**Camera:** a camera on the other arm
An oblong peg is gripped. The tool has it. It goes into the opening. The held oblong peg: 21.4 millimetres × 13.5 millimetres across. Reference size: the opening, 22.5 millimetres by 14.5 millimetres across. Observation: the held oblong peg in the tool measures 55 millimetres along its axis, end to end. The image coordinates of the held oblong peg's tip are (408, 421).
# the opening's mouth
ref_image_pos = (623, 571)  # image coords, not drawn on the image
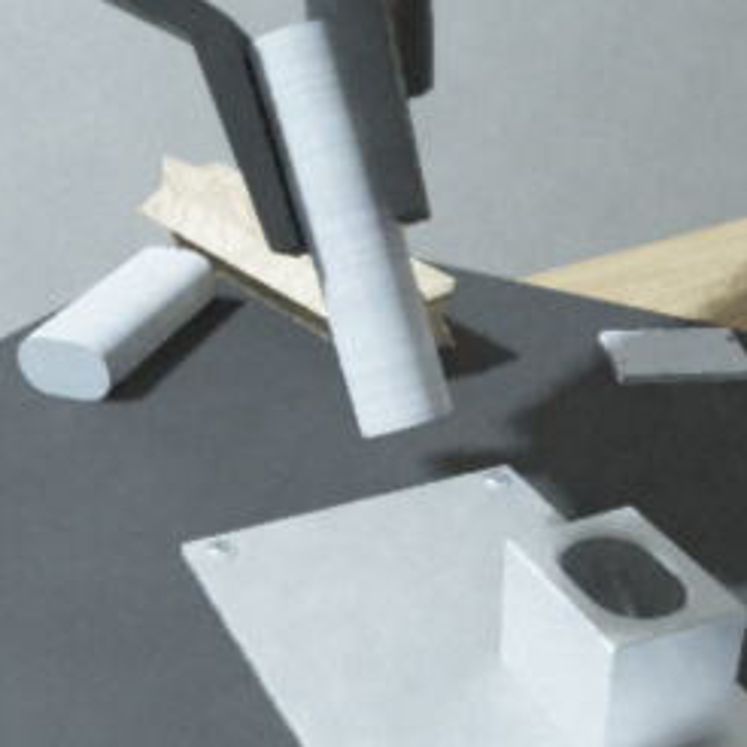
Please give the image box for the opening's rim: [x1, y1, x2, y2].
[560, 532, 688, 615]

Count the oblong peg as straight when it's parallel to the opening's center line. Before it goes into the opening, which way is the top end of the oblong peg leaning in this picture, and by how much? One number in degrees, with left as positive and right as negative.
17°

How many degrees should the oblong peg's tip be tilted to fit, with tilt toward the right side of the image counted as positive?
-17°

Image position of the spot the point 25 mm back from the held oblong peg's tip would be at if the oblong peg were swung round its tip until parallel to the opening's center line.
(405, 260)

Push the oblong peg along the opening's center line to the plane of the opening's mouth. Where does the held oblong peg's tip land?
(410, 492)

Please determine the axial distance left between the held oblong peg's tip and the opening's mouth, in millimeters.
12.5 mm

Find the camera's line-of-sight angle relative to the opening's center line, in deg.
56 deg

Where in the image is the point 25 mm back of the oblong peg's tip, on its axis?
(360, 254)

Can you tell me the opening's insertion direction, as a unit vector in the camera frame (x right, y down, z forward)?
[-0.03, 0.78, 0.63]

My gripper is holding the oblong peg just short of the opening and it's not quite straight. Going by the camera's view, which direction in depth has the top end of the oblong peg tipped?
Away from the camera

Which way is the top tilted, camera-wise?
Away from the camera.

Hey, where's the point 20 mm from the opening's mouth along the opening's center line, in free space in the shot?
(635, 450)

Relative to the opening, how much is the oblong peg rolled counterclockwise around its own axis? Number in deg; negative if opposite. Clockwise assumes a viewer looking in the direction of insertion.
-26

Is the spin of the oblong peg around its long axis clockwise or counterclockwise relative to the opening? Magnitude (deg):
clockwise, 26 deg

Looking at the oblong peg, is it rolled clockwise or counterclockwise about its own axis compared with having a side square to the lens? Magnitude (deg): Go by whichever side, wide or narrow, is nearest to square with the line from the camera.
clockwise, 6 deg

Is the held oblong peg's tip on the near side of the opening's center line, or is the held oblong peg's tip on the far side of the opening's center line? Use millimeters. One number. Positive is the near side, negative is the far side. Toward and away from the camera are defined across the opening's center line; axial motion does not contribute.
-20.1

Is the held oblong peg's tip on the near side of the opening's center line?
no

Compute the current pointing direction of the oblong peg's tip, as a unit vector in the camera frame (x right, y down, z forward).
[0.26, 0.93, 0.27]

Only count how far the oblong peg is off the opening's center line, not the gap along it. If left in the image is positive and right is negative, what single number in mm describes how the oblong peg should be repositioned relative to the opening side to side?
-32.9 mm

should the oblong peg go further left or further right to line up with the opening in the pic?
further right
